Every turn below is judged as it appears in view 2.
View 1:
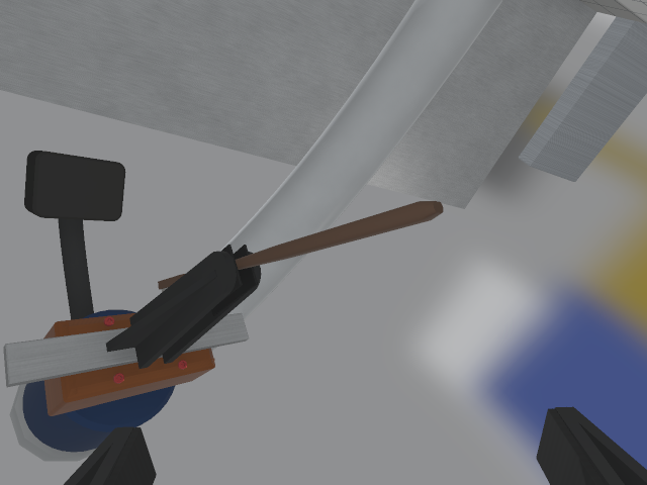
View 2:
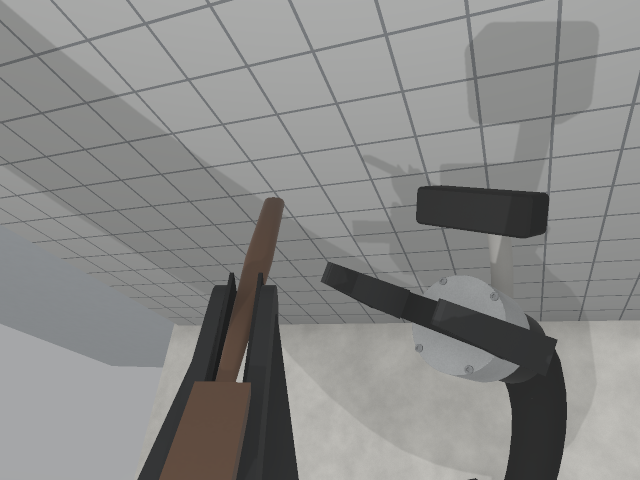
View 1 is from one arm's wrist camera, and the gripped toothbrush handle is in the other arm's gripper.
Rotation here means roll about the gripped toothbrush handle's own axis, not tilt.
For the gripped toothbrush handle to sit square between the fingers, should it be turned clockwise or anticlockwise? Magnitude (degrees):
2° anticlockwise

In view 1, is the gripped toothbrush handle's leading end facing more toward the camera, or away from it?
Toward
